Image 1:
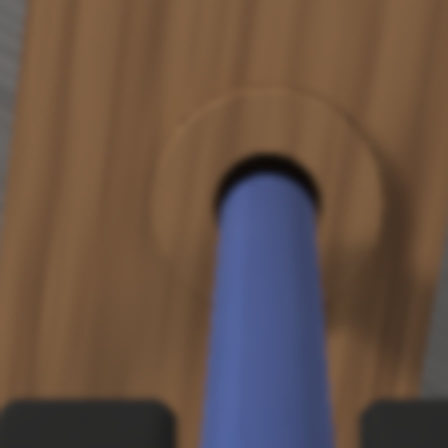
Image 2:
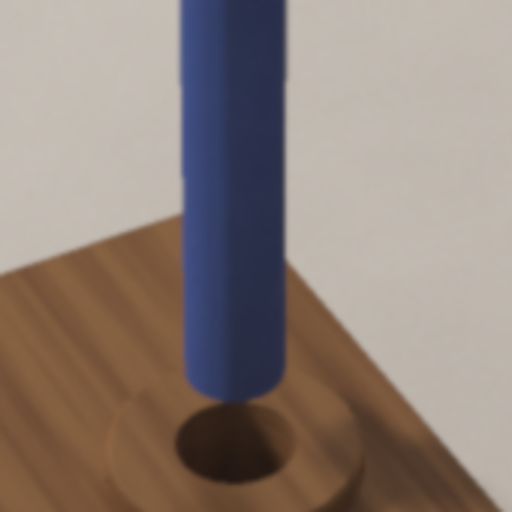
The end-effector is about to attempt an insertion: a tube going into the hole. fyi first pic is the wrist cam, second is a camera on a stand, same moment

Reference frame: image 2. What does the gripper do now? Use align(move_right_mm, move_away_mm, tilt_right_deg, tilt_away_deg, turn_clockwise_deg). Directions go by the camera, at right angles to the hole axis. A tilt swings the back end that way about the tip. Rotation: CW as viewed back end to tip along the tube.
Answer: align(0.0, 0.0, 0, 0, 0)
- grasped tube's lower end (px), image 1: (267, 223)
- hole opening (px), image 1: (267, 207)
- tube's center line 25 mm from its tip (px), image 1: (267, 273)
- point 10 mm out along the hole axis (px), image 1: (267, 225)
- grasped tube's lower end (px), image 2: (235, 368)
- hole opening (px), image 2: (235, 442)
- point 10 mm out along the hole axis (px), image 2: (235, 358)
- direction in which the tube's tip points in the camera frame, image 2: [-0.03, 0.84, 0.54]
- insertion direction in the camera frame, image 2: [-0.03, 0.84, 0.54]
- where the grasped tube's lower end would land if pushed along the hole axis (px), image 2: (235, 442)
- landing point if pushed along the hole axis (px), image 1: (267, 207)
